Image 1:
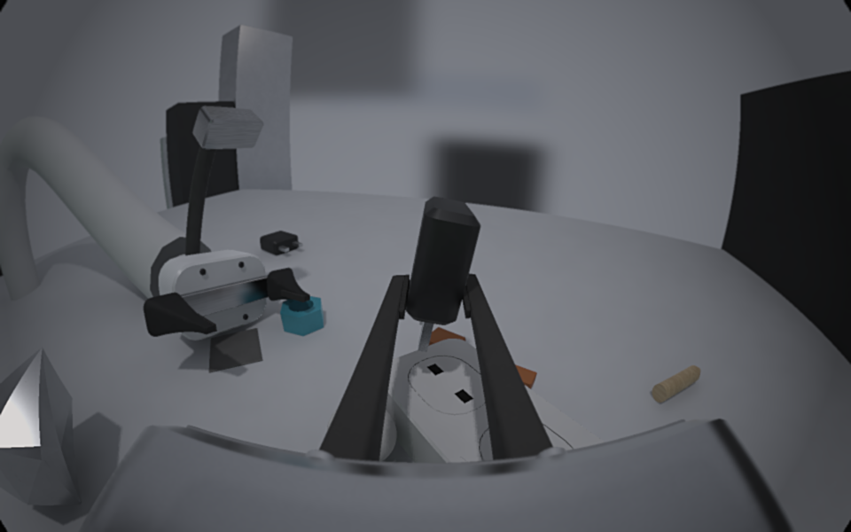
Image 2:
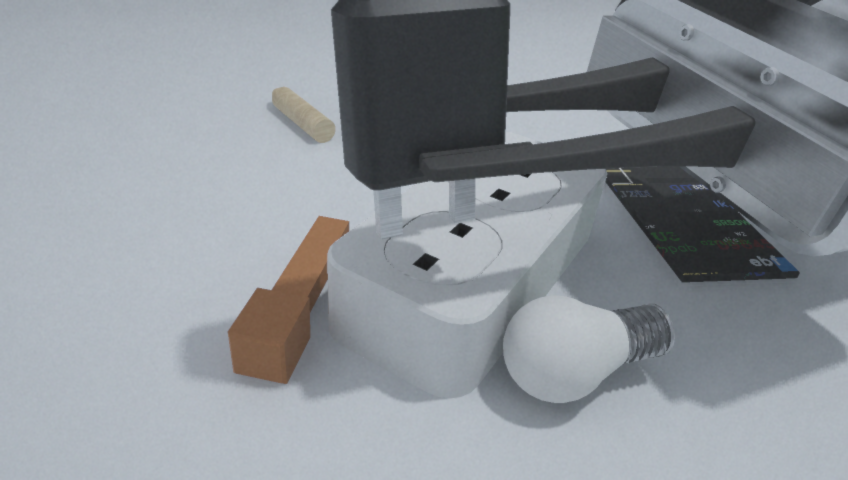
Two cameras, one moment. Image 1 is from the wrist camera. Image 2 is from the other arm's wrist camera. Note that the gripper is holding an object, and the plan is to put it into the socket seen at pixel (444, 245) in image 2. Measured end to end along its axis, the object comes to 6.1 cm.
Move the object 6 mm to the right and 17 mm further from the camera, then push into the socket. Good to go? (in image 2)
No. Tilt the object's rear end 6 degrees to the right and 7 degrees nearer to the camera, pivoting on its lower end. Twist it 35 degrees anticlockwise, as seen from its rear end. Then make that move, and slide it straight in.
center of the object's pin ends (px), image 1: [422, 334]
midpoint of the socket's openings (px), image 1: [448, 382]
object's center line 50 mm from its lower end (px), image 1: [445, 231]
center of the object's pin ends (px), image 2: [426, 227]
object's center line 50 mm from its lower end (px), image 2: [422, 41]
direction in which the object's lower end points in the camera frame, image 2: [0.02, 0.89, 0.46]
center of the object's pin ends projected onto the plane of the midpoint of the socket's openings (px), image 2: [421, 277]
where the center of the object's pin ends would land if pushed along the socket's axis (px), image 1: [422, 363]

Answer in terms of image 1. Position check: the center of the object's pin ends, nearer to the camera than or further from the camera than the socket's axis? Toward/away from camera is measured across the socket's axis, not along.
further

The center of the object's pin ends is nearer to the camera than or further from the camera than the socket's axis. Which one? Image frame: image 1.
further
